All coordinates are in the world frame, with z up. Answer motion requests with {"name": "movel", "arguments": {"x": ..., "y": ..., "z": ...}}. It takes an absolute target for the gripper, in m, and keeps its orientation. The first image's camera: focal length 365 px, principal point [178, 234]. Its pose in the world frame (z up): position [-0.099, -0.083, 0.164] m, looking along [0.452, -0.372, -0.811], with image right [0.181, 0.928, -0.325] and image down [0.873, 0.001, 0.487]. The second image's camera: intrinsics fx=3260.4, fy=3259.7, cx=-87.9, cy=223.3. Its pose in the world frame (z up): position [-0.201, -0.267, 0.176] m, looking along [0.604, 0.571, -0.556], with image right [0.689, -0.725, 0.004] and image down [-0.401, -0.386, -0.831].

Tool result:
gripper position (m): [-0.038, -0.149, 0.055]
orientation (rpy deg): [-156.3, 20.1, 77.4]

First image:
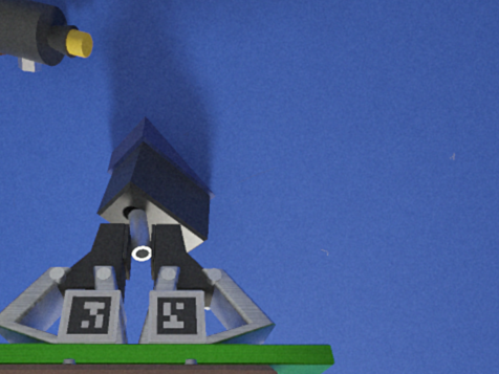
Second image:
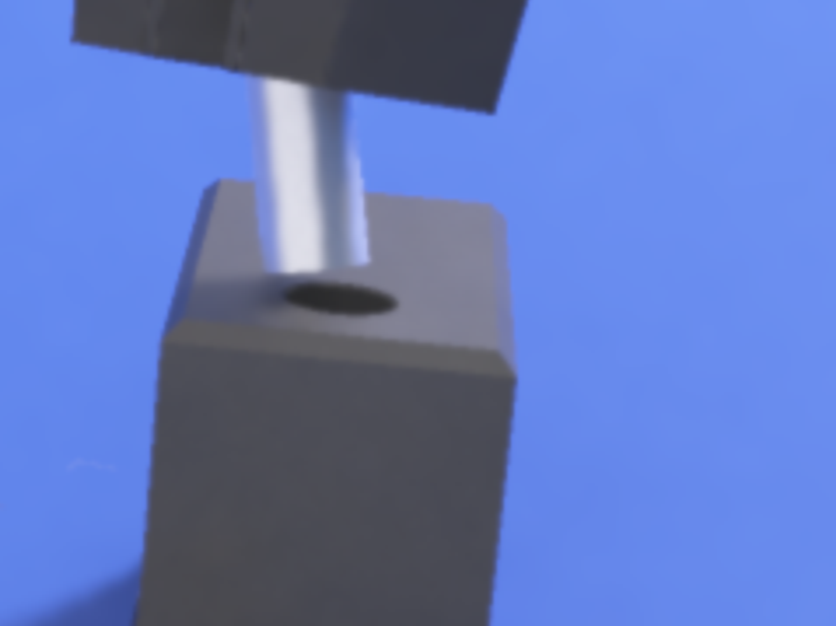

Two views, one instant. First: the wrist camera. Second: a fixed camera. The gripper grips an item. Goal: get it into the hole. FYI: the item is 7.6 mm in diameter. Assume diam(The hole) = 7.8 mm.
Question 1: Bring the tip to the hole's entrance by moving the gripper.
{"name": "movel", "arguments": {"x": -0.039, "y": -0.152, "z": 0.054}}
